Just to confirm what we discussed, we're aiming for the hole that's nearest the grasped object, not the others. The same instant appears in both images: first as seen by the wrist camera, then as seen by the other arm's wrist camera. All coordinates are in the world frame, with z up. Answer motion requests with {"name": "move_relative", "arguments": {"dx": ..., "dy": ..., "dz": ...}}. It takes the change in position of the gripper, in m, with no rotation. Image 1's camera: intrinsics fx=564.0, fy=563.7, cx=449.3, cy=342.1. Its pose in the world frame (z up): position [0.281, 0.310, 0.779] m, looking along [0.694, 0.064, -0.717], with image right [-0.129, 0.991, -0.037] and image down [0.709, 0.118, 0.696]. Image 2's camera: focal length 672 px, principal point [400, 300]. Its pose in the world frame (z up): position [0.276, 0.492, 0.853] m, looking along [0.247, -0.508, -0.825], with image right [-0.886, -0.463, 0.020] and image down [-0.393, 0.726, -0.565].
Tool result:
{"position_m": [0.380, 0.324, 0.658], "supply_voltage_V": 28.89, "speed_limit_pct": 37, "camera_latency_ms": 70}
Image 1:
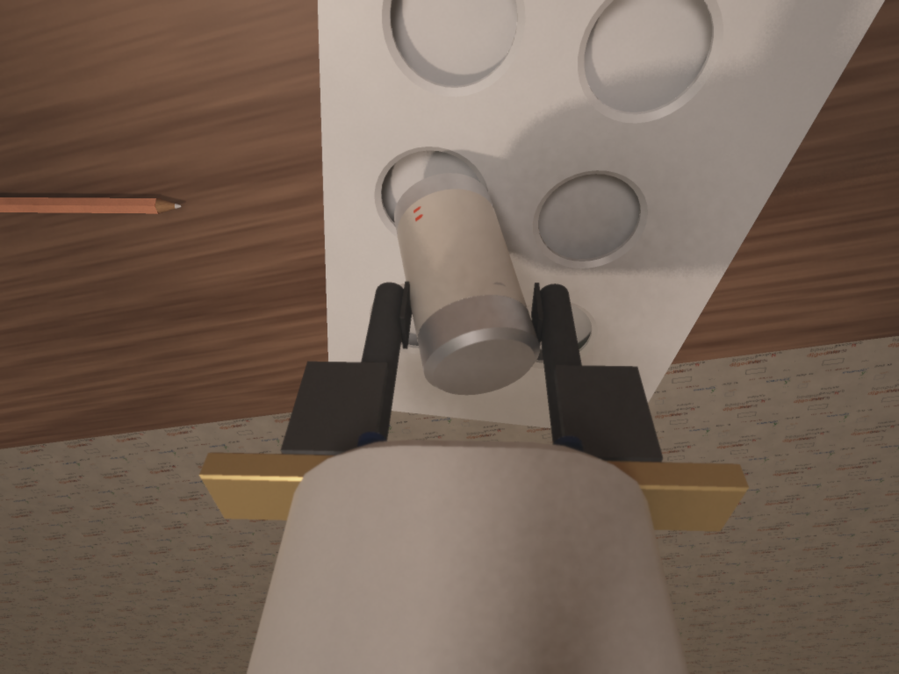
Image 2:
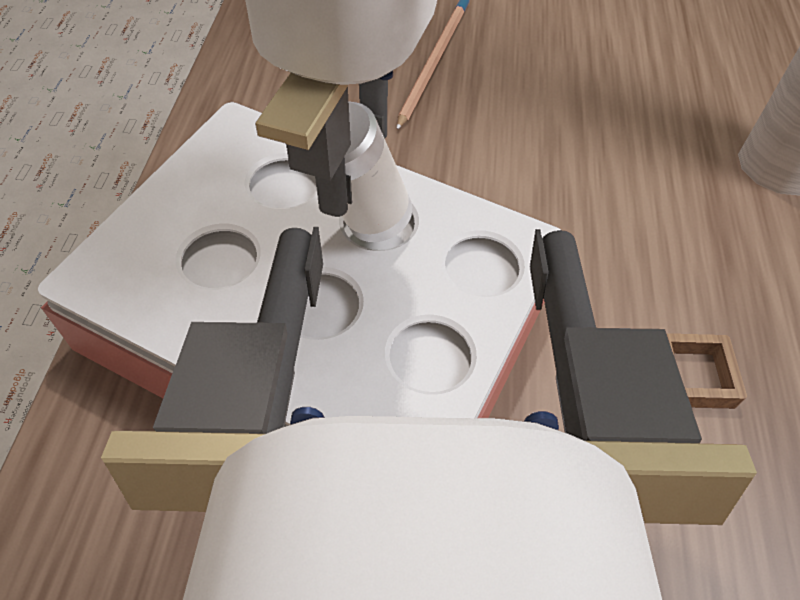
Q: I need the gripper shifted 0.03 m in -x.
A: {"name": "move_relative", "arguments": {"dx": -0.030, "dy": 0.000, "dz": 0.000}}
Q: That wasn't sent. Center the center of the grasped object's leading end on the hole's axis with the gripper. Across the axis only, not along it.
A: {"name": "move_relative", "arguments": {"dx": 0.003, "dy": -0.003, "dz": 0.000}}
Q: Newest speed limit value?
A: 37%
